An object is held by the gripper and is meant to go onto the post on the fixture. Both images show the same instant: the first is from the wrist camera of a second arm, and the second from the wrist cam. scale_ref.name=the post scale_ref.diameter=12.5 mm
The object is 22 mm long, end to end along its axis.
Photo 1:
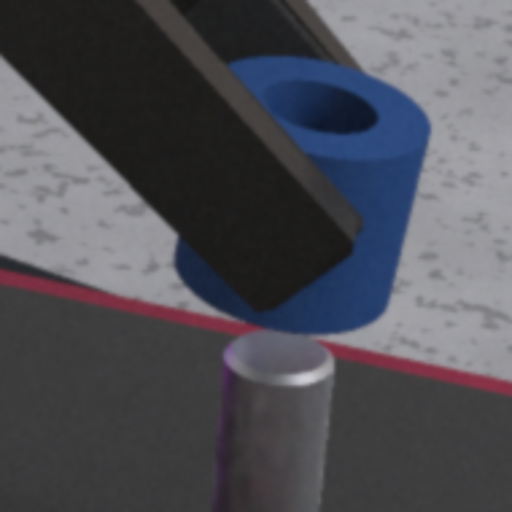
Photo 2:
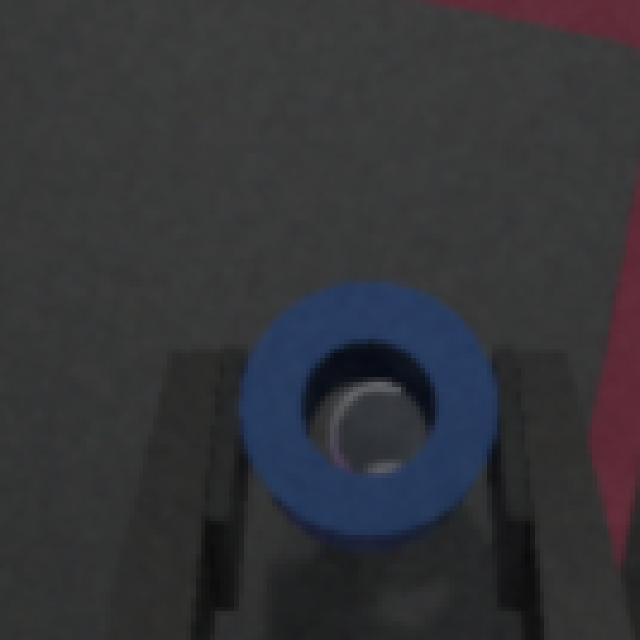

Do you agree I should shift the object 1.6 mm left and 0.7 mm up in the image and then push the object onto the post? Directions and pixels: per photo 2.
No. That move goes the wrong way. Swing the object's back end 7° down in the image, pivoting on its bottom. Move the object 1.6 mm right and 0.7 mm up in the image. Then guide it straight on.
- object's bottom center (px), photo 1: (281, 279)
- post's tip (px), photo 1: (280, 351)
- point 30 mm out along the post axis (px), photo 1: (303, 107)
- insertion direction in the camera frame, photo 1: [-0.09, 0.92, 0.39]
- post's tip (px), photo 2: (383, 435)
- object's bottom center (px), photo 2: (368, 439)
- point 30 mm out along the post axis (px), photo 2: (381, 425)
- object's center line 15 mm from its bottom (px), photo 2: (368, 417)
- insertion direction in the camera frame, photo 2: [0.02, 0.03, 1.00]
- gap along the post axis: 8.3 mm
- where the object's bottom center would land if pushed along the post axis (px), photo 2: (369, 441)
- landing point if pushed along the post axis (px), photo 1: (275, 344)
